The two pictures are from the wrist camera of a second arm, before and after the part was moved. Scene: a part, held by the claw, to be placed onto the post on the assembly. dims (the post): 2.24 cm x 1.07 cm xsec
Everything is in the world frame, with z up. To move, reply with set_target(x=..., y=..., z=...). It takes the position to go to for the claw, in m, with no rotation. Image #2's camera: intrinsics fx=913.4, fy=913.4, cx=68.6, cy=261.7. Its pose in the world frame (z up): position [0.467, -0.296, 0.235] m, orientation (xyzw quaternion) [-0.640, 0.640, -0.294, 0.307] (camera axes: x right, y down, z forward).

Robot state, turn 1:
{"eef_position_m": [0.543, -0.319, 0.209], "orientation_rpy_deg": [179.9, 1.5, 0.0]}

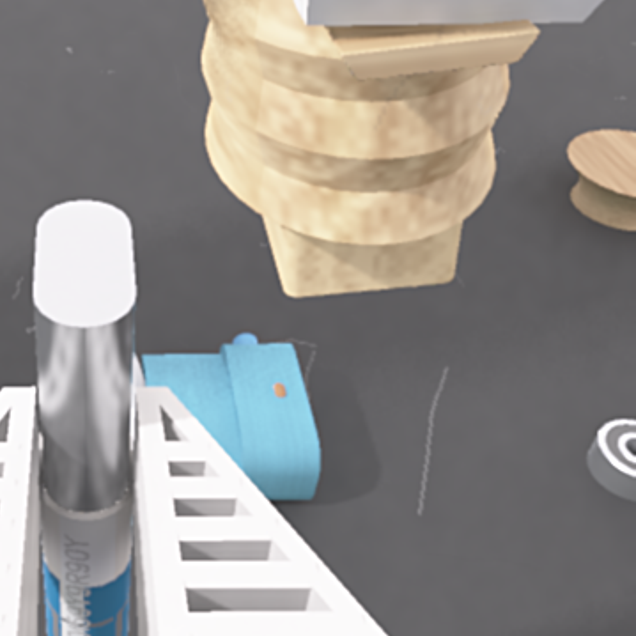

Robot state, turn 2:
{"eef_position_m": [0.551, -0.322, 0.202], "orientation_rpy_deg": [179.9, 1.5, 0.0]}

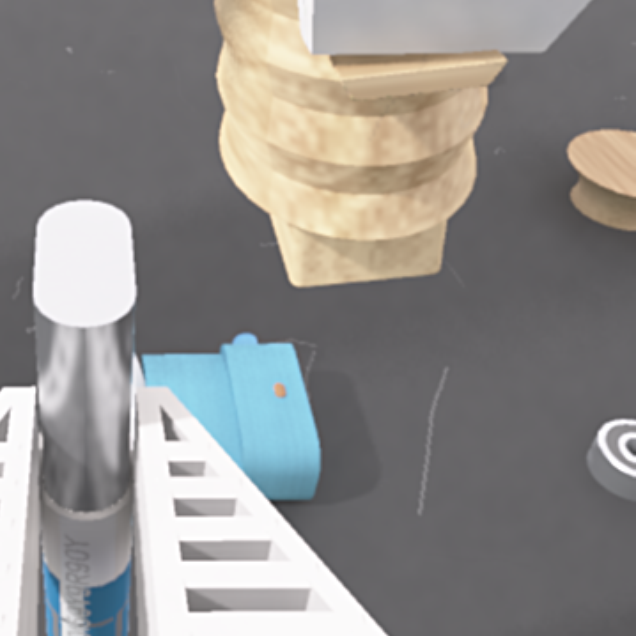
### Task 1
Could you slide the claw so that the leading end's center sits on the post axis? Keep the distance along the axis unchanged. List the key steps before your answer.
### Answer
Now at [0.551, -0.322, 0.202]
Move by [-0.005, 0.029, 0.000]
x: 0.551 - 0.005 = 0.546
y: -0.322 + 0.029 = -0.293
z: 0.202 + 0.000 = 0.202
Answer: set_target(x=0.546, y=-0.293, z=0.202)
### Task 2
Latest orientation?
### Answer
[179.9, 1.5, 0.0]
